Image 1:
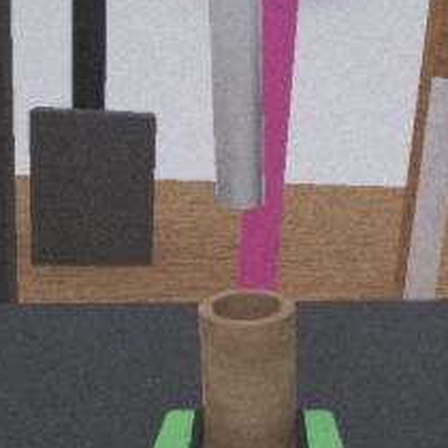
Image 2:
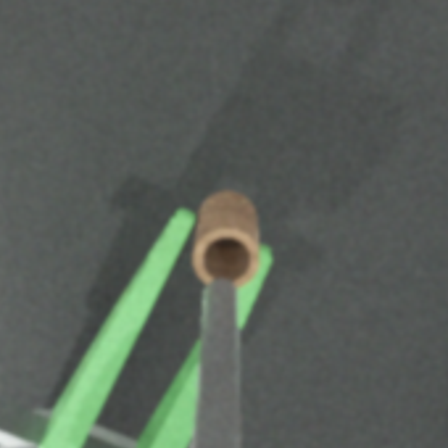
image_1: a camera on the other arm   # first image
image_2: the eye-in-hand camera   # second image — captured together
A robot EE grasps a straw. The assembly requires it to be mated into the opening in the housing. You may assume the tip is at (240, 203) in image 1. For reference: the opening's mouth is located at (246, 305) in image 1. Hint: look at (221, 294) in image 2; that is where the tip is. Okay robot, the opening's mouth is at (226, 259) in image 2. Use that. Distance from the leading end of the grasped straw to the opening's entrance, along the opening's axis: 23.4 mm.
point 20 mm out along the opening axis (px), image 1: (244, 217)
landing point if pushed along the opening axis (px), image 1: (243, 308)
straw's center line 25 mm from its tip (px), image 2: (220, 334)
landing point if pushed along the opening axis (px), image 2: (222, 263)
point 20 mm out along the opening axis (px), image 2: (226, 285)
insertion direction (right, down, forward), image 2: [0.02, -0.35, 0.93]
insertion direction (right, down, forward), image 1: [0.02, 0.97, 0.26]
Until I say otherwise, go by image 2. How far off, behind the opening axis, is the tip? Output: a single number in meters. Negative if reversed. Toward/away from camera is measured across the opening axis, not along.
0.0012
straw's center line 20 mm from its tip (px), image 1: (237, 105)
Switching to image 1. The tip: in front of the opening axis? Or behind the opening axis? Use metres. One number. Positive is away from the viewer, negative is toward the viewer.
-0.0016
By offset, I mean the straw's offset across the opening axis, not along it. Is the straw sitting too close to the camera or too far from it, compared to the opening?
Too close
